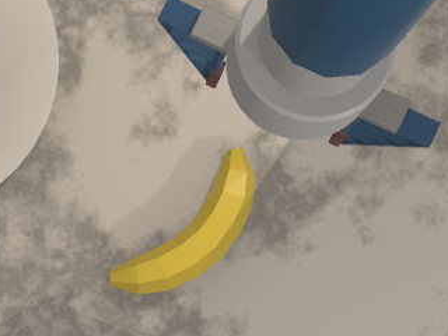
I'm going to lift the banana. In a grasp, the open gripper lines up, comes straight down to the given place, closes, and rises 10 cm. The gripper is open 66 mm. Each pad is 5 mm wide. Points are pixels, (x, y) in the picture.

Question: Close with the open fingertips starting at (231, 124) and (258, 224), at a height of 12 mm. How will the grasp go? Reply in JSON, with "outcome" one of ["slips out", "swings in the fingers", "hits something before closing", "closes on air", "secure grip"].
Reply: {"outcome": "slips out"}
